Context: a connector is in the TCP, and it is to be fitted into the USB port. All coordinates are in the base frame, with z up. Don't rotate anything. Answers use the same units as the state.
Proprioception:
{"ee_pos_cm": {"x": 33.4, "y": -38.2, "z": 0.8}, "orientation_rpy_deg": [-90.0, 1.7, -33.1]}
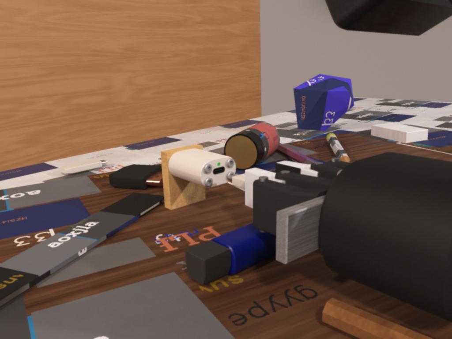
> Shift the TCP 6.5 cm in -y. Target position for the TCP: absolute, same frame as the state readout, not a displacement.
{"x": 33.4, "y": -44.7, "z": 0.8}
